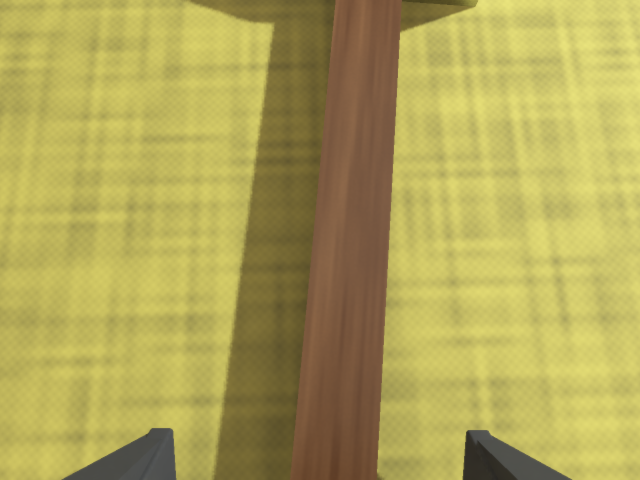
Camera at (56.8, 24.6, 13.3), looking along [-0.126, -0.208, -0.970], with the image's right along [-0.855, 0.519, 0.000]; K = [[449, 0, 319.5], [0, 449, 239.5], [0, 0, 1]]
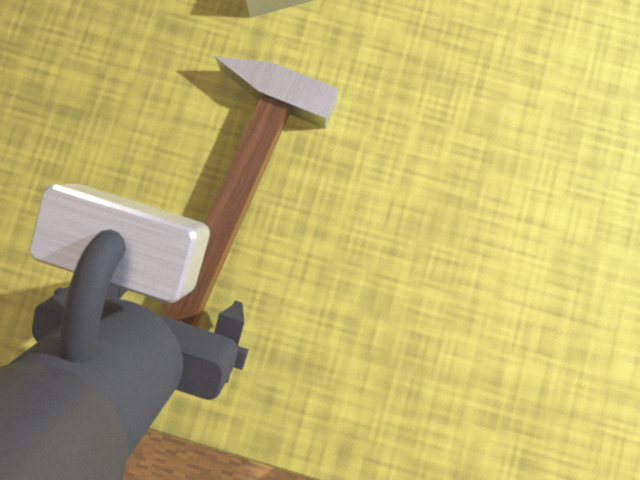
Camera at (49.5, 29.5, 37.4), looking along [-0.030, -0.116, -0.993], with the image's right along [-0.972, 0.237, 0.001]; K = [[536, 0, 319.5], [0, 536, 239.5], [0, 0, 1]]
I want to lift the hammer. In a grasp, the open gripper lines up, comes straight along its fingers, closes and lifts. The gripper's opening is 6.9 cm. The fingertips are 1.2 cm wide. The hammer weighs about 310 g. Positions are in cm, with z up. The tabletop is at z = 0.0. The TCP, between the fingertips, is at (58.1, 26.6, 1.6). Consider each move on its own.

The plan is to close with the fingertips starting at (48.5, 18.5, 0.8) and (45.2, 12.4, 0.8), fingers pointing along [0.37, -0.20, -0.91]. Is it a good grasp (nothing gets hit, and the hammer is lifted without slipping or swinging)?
Yes.

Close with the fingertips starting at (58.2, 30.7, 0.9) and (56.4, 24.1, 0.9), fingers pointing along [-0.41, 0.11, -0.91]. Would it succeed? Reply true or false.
false

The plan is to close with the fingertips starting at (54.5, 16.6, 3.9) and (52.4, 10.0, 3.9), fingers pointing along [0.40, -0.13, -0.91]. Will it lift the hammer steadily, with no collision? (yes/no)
no

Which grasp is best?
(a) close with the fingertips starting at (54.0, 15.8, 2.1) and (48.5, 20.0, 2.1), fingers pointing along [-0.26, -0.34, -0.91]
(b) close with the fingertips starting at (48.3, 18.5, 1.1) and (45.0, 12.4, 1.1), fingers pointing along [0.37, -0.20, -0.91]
(b)

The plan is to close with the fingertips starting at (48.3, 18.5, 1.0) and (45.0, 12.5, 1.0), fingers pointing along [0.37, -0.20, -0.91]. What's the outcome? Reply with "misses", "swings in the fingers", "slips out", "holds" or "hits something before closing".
holds

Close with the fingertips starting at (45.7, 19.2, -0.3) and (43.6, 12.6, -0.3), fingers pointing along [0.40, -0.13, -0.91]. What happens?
A finger hits the table on the way in.
